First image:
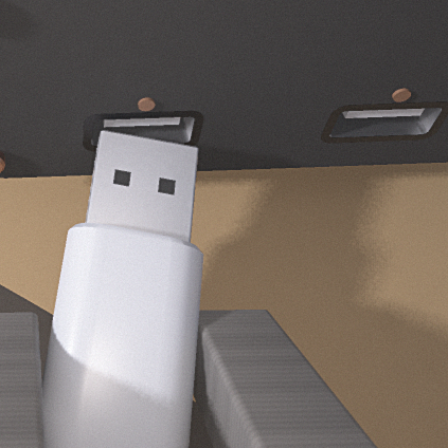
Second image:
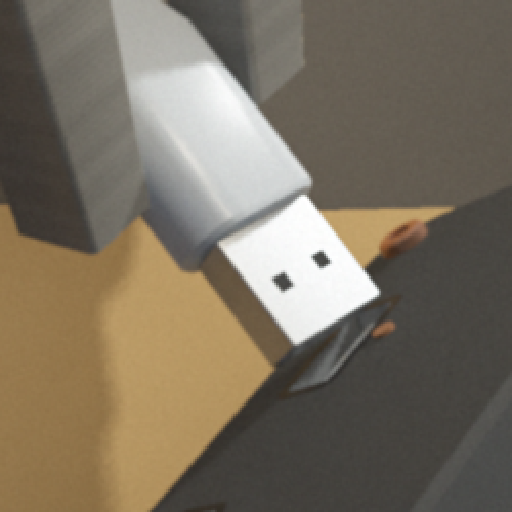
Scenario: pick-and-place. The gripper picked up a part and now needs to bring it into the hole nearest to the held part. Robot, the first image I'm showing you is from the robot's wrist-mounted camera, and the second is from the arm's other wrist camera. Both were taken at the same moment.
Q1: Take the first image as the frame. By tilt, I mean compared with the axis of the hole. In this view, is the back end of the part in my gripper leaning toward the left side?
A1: Yes

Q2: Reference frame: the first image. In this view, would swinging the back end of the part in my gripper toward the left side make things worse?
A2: Yes

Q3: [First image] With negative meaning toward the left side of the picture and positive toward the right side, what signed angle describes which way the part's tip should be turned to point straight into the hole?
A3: -16.3°

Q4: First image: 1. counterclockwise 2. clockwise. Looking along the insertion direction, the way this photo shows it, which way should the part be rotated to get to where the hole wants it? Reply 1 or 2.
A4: 1

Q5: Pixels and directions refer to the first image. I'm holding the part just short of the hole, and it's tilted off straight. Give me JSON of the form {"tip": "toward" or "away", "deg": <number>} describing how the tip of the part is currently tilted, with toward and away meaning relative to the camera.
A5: {"tip": "toward", "deg": 15.3}

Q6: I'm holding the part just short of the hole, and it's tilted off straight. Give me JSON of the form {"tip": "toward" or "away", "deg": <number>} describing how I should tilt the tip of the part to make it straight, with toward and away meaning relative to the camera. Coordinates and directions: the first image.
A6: {"tip": "away", "deg": 15.3}

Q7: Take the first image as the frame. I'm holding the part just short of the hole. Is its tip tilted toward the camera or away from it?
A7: Toward the camera.
